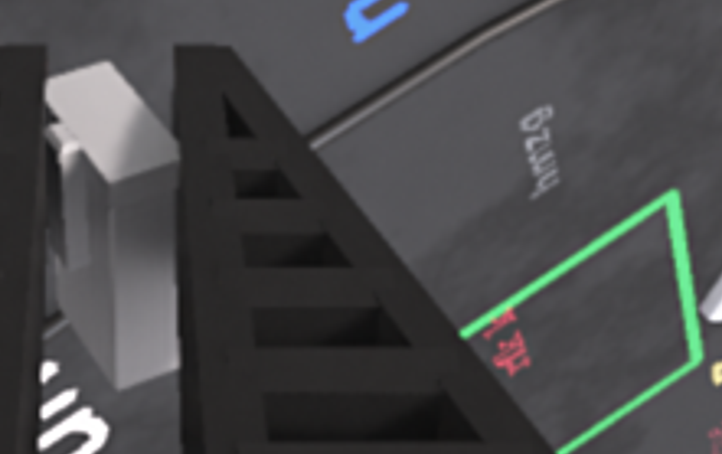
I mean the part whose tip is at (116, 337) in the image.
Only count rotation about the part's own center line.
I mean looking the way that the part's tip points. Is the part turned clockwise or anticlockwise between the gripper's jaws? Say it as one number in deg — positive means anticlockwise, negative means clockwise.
26

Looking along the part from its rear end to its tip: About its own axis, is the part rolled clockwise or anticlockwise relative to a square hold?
anticlockwise
